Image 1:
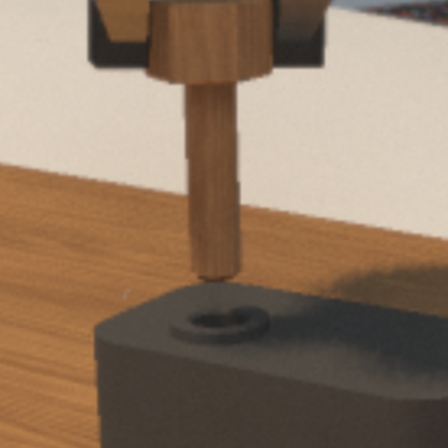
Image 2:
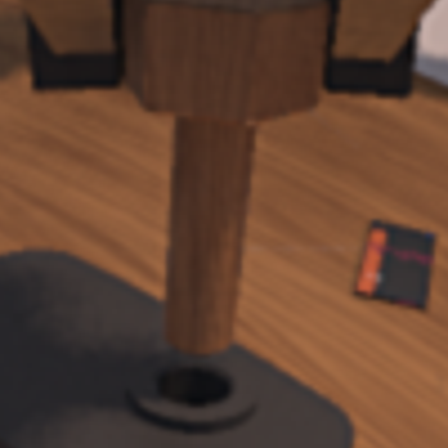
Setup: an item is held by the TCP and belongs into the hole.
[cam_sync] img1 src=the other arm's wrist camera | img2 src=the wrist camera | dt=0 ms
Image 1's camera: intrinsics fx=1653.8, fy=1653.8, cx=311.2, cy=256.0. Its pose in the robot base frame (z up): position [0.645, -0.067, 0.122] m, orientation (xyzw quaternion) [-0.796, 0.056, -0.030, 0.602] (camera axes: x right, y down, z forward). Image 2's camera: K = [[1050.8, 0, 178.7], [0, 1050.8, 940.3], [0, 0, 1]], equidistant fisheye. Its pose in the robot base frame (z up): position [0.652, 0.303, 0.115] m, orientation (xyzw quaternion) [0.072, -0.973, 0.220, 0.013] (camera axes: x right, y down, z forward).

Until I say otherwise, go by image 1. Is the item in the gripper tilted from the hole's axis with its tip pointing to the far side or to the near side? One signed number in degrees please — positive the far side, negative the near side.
-2

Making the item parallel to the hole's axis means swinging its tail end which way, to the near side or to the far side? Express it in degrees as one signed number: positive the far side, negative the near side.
-2
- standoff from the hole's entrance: 7 mm
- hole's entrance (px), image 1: (219, 317)
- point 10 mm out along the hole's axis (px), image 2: (199, 316)
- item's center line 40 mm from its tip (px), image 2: (223, 33)
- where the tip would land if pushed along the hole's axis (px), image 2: (194, 386)
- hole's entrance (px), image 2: (193, 383)
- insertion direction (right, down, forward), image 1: [0.02, 0.96, 0.27]
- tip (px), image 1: (216, 277)

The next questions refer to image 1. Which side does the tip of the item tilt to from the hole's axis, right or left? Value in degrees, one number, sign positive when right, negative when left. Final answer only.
0
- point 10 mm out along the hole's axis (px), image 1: (217, 259)
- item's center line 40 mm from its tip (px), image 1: (207, 32)

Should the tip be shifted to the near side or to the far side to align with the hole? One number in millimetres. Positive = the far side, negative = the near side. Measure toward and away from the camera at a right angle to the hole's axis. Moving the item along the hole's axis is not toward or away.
-1
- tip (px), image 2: (197, 342)
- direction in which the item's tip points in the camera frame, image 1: [0.02, 0.97, 0.25]
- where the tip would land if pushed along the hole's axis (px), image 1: (218, 316)
